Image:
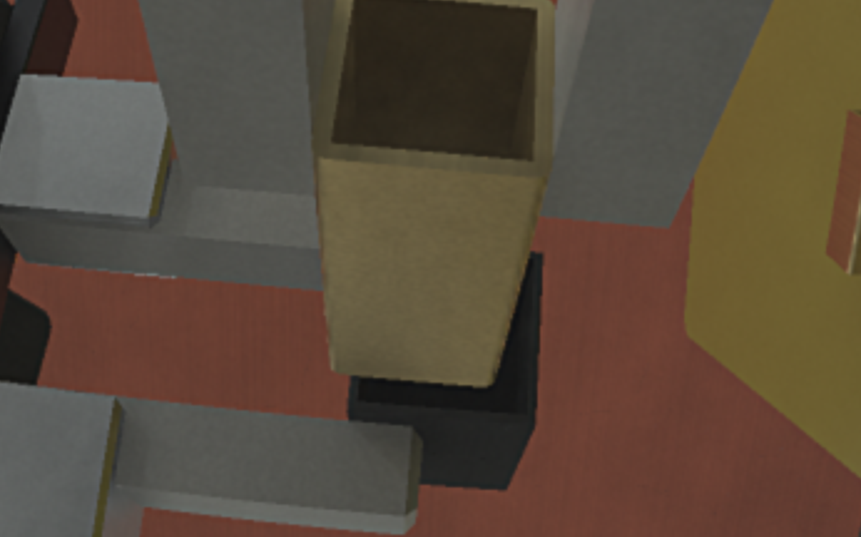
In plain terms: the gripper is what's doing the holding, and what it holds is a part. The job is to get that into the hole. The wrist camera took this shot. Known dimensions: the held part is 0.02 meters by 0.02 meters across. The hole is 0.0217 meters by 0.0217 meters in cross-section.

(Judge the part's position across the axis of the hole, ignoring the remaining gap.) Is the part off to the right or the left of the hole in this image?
The left
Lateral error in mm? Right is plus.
-4.0 mm
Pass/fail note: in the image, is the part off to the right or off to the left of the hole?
Off to the left
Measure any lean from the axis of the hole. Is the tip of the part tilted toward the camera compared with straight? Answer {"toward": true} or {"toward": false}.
{"toward": true}
